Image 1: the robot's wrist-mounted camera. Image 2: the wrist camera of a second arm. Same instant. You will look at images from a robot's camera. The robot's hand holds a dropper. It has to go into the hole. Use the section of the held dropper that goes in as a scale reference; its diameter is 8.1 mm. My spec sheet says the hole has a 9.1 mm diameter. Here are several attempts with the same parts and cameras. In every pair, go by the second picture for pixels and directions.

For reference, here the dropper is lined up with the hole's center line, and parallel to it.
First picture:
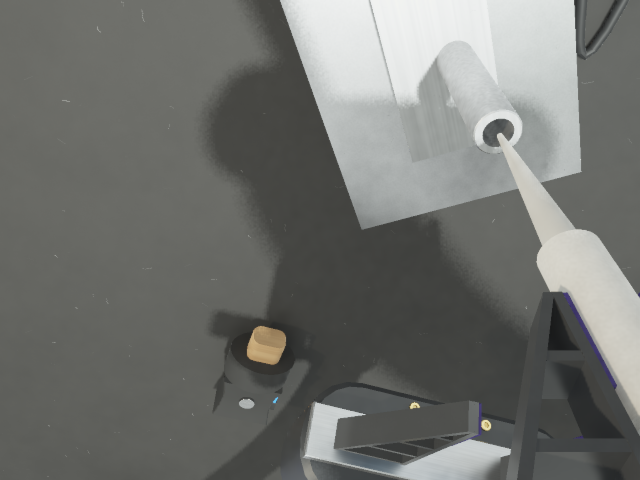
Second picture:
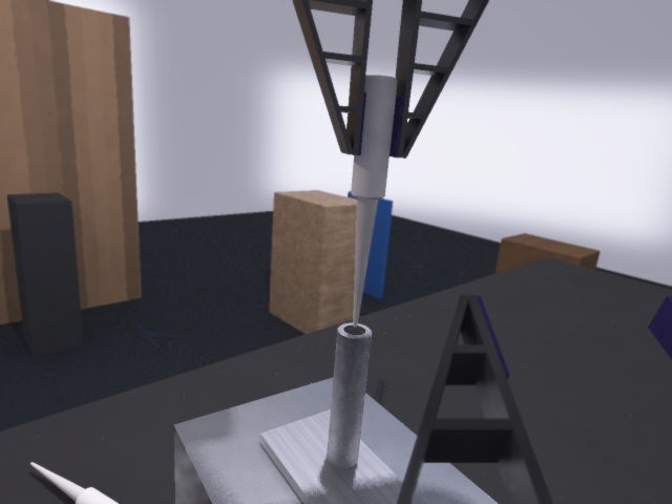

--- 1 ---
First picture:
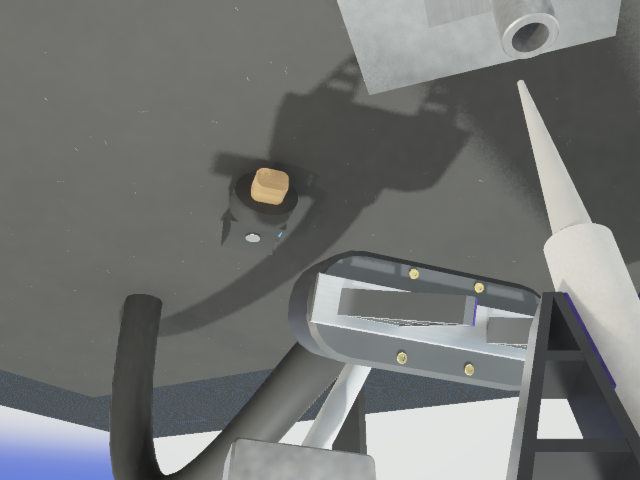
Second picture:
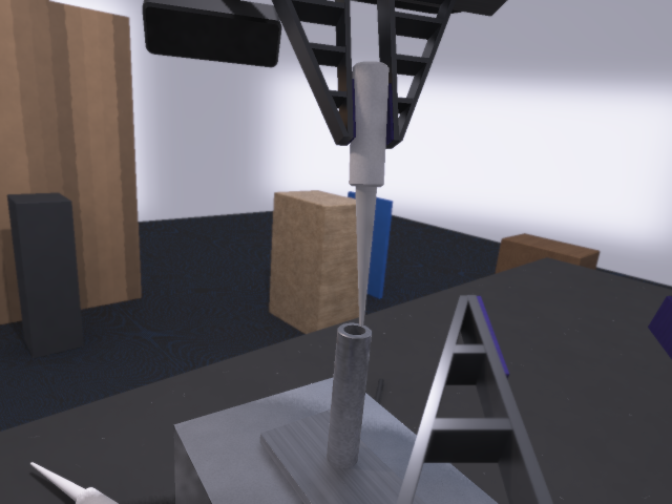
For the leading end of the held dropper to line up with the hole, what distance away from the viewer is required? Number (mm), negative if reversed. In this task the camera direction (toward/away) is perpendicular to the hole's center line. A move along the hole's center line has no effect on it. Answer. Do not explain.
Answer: 8.8

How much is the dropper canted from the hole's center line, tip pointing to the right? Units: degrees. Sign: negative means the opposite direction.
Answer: 4

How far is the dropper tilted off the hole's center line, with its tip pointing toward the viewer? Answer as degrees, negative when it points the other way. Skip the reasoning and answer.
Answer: 7

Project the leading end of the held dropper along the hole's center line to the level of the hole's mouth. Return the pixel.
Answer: (360, 340)

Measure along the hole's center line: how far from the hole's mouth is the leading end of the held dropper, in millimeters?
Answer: 6.3 mm

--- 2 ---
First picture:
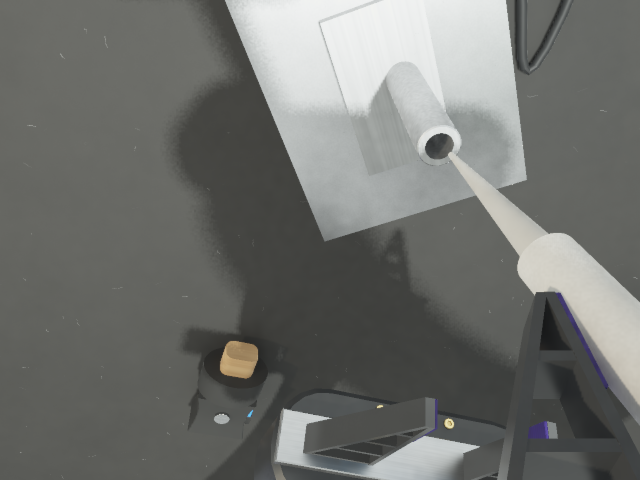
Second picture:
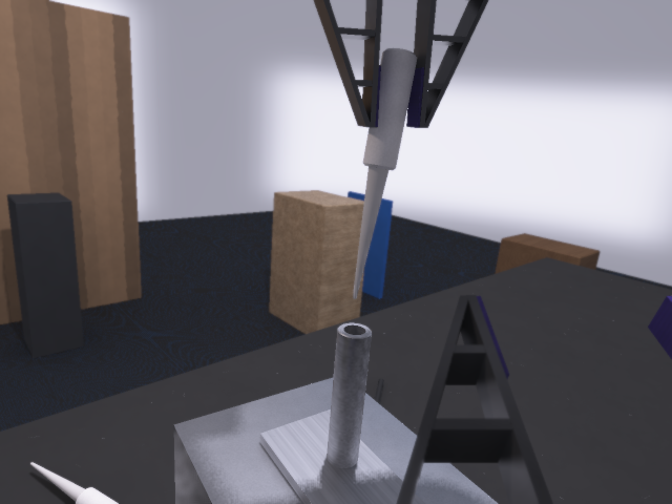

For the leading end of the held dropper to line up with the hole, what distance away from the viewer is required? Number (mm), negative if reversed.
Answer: -3.3

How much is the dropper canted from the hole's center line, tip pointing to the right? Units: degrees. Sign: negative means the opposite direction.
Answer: -5

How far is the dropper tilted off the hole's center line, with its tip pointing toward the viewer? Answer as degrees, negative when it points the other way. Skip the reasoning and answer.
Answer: 5

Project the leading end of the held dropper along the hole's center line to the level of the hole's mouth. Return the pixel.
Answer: (351, 326)

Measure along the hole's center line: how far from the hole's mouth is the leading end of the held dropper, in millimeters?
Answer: 12.5 mm

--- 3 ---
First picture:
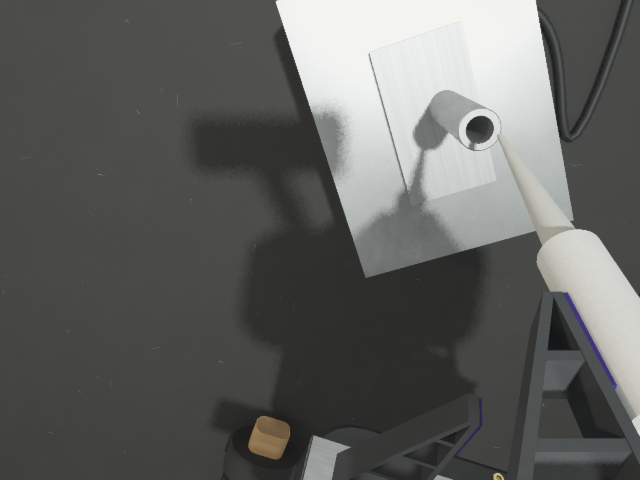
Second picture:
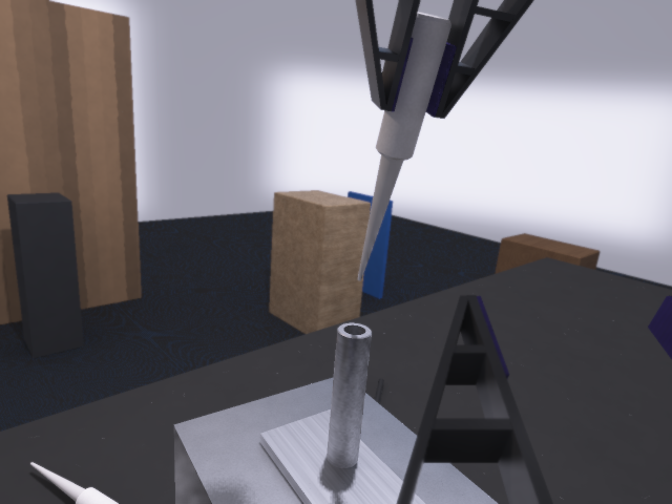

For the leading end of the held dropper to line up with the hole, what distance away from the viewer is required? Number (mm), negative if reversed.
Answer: -1.8

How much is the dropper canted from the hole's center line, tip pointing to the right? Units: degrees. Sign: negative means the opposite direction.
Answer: -8

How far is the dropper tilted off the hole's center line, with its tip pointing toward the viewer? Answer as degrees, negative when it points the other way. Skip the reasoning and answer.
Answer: -15

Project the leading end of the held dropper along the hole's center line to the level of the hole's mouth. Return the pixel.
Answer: (354, 328)

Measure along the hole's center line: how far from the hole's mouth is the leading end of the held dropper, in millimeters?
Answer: 21.2 mm
